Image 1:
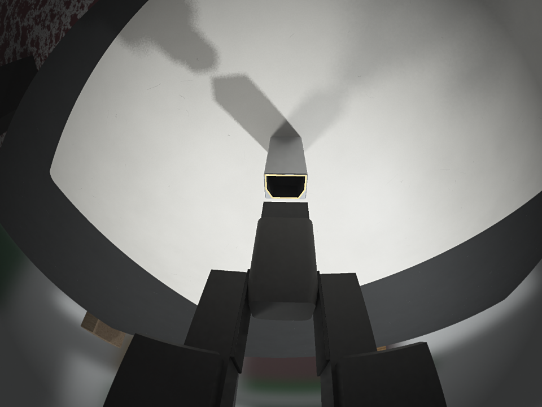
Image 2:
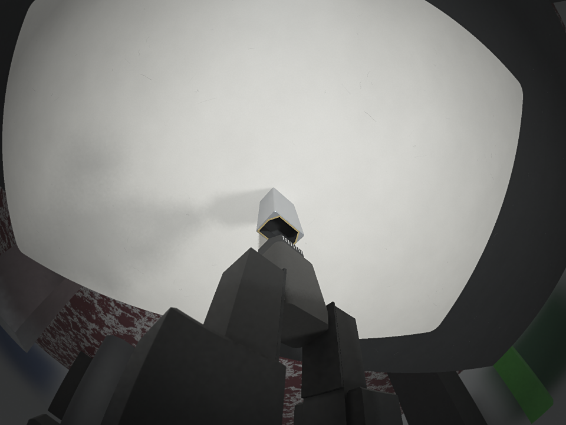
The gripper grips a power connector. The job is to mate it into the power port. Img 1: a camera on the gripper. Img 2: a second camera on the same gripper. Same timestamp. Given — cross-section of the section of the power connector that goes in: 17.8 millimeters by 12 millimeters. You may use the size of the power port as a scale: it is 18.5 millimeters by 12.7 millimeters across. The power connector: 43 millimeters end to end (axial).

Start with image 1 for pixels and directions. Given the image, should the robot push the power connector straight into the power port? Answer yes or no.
Yes. It's lined up and straight, so push it straight in.
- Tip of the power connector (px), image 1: (285, 212)
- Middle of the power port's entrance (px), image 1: (285, 187)
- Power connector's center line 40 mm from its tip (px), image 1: (282, 302)
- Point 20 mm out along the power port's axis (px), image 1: (285, 214)
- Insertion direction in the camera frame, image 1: [0.06, -0.62, 0.78]
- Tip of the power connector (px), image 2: (282, 251)
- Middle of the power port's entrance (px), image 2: (280, 233)
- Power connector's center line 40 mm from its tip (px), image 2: (291, 320)
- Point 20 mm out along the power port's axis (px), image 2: (282, 252)
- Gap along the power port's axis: 19.1 mm
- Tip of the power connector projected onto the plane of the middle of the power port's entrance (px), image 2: (280, 233)
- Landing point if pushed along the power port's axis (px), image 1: (285, 187)
